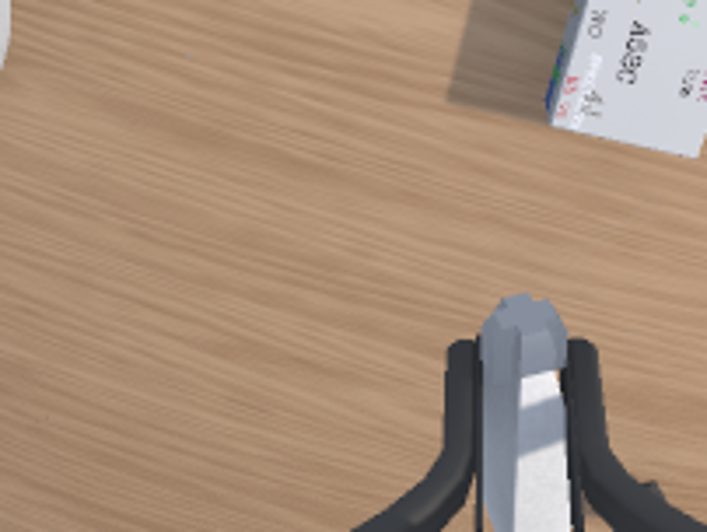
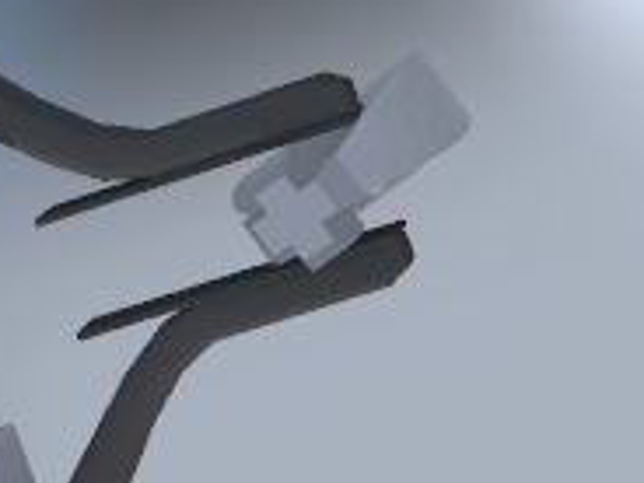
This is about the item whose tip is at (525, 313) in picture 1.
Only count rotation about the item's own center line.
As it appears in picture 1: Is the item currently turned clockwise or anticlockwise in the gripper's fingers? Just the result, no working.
Anticlockwise
